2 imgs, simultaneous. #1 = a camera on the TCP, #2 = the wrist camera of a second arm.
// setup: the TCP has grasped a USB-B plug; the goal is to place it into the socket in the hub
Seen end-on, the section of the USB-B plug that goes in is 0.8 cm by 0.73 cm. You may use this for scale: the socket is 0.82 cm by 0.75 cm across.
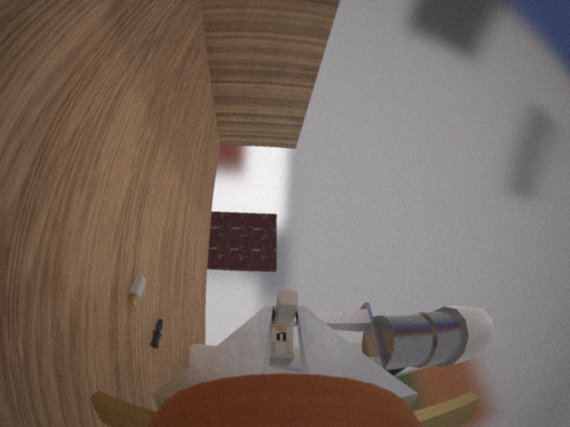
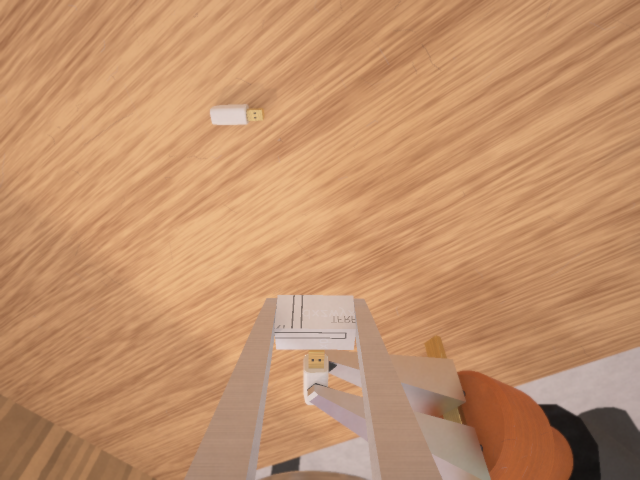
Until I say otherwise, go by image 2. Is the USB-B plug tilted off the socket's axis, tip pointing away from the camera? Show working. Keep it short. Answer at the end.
Tip at (316, 346)
20 mm back along its center line: (315, 373)
If it were straight, that would be at (316, 368)
The difference has a component of 4.8 px toward the camera
At about 1.69 px/mm, that's 4.8 / 1.69 = 2.8 mm
Its rear end leans asin(2.8 / 20) = 8° that way, so its tip points away from the camera
=> Yes
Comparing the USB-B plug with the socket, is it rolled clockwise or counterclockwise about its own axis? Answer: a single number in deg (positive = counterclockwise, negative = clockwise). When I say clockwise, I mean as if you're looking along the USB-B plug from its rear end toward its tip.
-1
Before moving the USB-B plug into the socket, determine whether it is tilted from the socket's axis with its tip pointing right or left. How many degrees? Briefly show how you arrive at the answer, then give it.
Tip at (316, 346)
20 mm back along its center line: (315, 373)
If it were straight, that would be at (316, 368)
The difference has a component of 0.1 px left
At about 1.88 px/mm, that's 0.1 / 1.88 = 0.1 mm
Its rear end leans asin(0.1 / 20) = 0° that way
=> 0°
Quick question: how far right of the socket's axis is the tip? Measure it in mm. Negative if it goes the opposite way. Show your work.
Tip at (316, 346), socket at (322, 333)
Gap along the axis ≈ 11.2 mm
Pushed straight in, it lands at (316, 333)
Its miss has a component of 5.6 px left
Scale that way ≈ 2.07 px/mm
Offset = 5.6 / 2.07 = 2.7 mm
=> -2.7
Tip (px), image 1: (280, 327)
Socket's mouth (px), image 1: (281, 336)
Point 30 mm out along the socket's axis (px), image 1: (280, 317)
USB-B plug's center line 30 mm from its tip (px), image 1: (286, 304)
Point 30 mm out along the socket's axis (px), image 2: (321, 368)
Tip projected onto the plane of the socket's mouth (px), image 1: (280, 333)
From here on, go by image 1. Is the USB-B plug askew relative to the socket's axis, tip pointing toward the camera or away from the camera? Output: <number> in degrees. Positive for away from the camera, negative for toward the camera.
0
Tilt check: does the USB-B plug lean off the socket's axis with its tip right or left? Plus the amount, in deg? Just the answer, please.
Left, 8°
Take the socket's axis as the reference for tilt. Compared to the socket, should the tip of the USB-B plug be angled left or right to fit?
Right.
